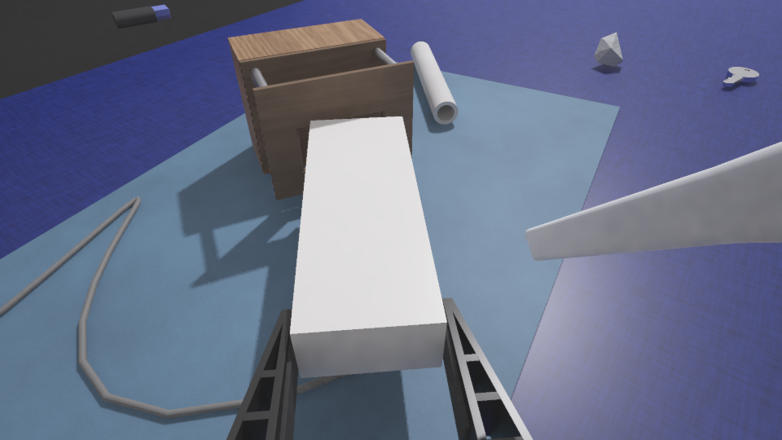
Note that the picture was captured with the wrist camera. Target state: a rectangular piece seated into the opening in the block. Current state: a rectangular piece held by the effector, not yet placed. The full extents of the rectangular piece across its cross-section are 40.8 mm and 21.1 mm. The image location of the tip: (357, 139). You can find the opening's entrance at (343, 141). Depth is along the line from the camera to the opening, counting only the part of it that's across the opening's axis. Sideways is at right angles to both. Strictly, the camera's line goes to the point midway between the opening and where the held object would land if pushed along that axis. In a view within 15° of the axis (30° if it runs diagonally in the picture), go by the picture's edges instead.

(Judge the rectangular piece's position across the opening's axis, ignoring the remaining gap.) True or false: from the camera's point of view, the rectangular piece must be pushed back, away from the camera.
True
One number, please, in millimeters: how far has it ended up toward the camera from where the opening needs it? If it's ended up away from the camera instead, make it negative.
+2.4 mm
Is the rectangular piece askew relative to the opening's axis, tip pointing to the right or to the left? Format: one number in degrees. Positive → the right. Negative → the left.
16.6
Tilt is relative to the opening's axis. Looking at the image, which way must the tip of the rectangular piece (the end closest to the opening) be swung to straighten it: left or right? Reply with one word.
left
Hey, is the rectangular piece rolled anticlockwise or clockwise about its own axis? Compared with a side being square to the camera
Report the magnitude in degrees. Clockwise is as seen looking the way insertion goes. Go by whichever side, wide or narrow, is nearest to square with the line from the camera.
0.0 degrees
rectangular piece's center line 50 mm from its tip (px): (361, 207)
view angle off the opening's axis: 34.0 degrees
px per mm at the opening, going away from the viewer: 1.8
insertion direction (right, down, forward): [-0.40, -0.59, 0.71]
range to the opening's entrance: 22.6 cm
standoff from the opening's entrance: 8.5 mm
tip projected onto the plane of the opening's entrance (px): (351, 130)
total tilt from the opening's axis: 18.5 degrees
